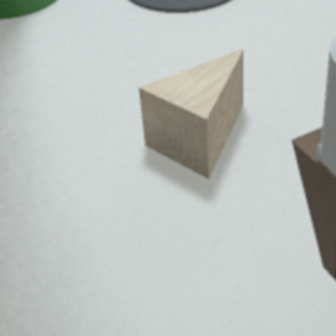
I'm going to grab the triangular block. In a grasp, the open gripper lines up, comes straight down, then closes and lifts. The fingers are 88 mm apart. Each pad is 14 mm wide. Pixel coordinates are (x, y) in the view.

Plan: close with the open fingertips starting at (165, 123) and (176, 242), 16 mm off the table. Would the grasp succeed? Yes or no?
No
